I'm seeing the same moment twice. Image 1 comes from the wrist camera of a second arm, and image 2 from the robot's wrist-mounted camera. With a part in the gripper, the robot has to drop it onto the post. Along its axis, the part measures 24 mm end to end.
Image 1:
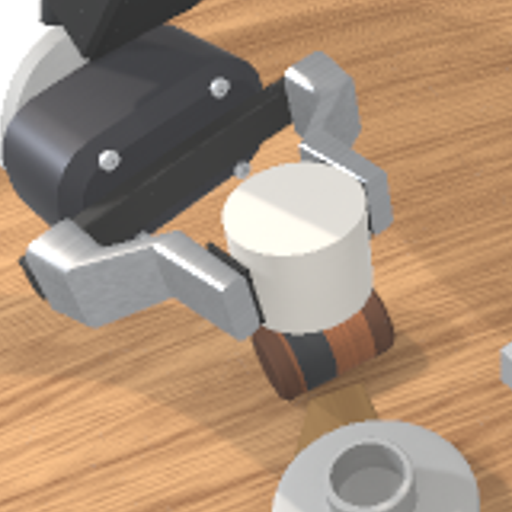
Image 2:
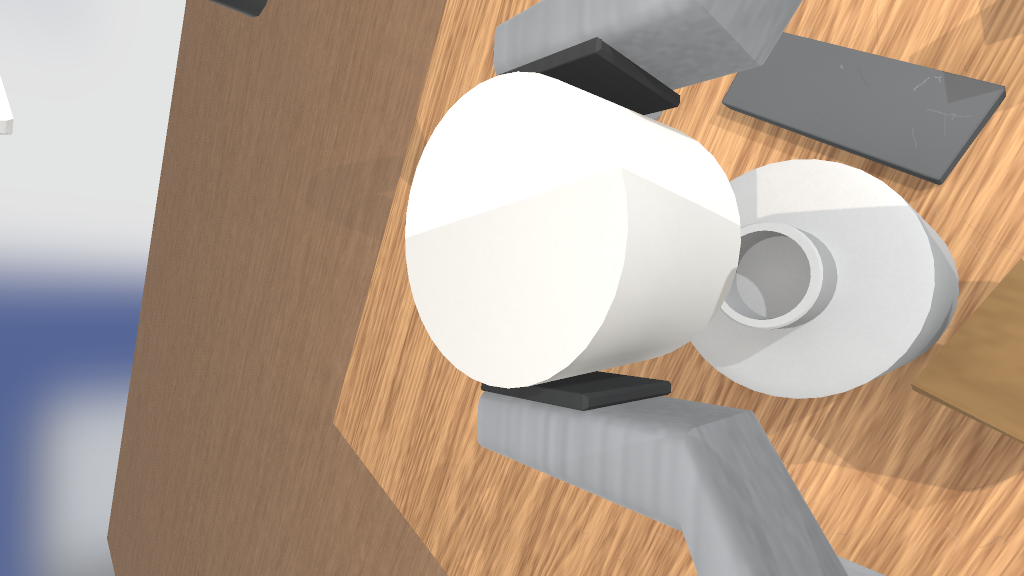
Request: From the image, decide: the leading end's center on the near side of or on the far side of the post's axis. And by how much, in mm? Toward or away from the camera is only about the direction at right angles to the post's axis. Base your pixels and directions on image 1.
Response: Far side, 6 mm
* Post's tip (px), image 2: (761, 275)
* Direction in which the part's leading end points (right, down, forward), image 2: [0.70, -0.02, 0.72]
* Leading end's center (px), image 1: (306, 284)
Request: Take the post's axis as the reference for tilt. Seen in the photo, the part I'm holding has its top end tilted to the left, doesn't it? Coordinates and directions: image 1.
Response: No
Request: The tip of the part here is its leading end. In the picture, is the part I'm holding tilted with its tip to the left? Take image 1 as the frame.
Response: Yes
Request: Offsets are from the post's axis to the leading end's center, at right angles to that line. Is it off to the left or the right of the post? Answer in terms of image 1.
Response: left
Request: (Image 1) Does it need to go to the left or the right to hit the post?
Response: right
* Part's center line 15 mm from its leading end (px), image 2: (549, 237)
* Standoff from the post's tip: 74 mm
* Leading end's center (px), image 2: (622, 243)
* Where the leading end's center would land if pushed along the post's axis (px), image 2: (792, 273)
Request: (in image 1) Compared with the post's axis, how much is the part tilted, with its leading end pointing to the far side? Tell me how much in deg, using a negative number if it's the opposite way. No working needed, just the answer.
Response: -1
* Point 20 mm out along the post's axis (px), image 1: (358, 434)
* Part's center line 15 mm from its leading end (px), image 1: (298, 236)
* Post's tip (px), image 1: (367, 474)
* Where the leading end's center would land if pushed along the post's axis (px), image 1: (349, 461)
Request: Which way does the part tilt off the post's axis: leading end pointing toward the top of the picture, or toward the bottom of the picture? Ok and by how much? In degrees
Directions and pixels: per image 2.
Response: Up, 3°
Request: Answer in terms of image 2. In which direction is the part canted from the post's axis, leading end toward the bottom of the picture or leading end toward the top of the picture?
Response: Up
